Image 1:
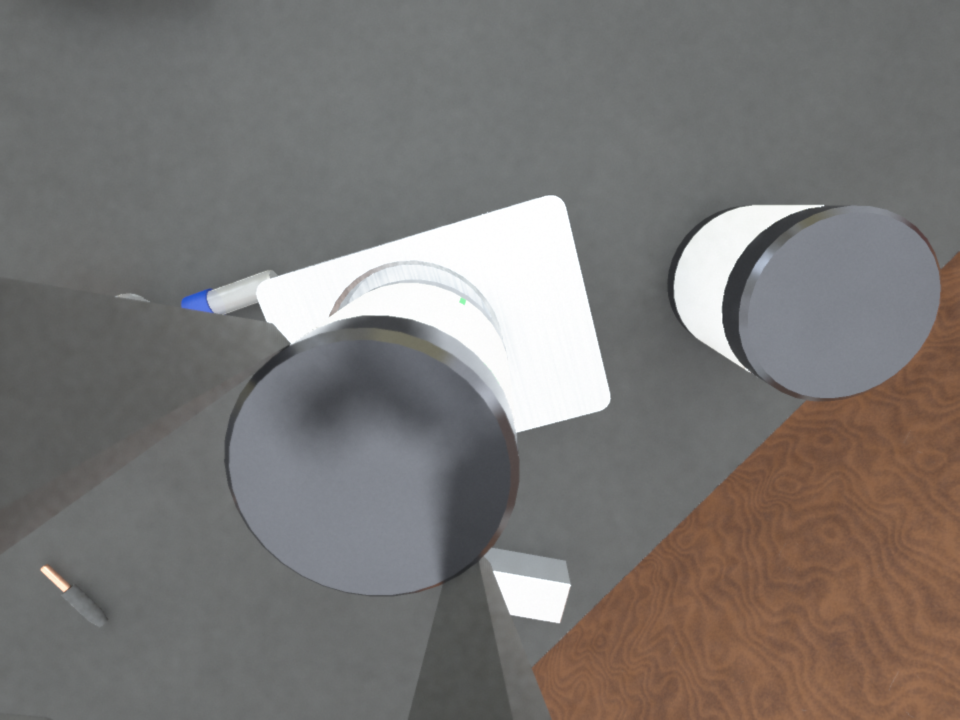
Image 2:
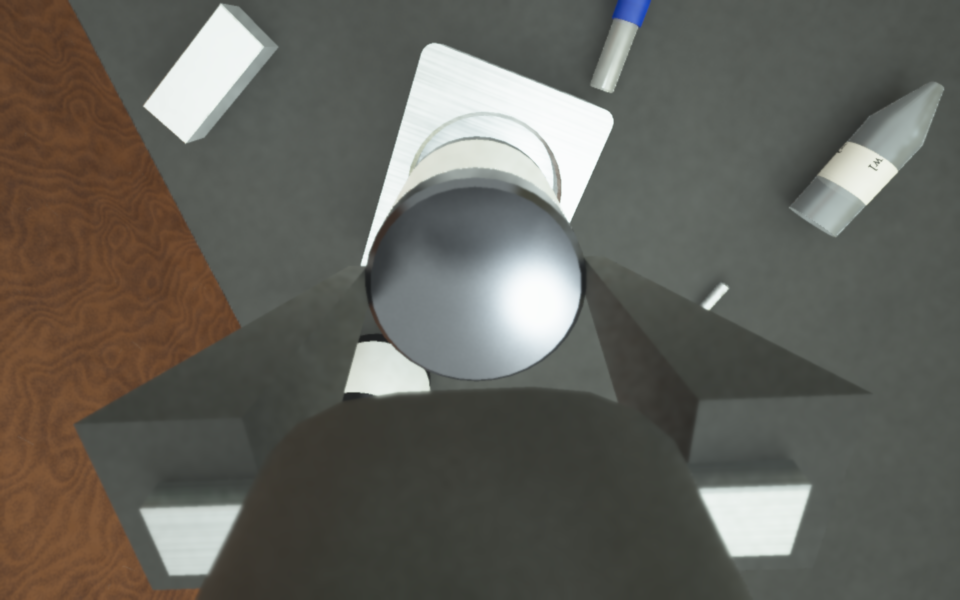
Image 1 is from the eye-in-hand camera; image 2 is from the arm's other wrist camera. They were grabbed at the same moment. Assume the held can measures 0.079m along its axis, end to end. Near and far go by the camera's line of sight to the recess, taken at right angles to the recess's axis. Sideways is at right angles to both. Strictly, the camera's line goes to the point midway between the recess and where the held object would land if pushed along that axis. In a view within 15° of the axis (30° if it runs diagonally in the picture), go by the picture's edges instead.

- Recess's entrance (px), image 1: (413, 351)
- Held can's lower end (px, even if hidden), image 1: (417, 369)
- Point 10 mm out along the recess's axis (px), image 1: (410, 357)
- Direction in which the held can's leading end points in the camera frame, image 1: [0.02, -0.28, 0.96]
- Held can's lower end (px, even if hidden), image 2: (477, 214)
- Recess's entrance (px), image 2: (484, 193)
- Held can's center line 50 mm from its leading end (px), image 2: (476, 255)
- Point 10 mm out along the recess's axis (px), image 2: (484, 198)
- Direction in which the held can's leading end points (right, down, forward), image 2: [0.00, -0.42, 0.91]
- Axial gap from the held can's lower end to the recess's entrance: 2.3 cm
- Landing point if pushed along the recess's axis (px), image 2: (477, 200)
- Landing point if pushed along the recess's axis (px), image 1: (425, 352)
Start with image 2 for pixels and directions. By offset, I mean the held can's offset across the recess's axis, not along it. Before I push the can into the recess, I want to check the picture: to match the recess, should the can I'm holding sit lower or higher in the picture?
higher
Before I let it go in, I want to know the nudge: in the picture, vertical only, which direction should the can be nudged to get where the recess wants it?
Up
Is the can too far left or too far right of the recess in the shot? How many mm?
Left, 3 mm
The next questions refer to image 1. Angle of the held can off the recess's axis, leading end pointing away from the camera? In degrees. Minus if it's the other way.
0
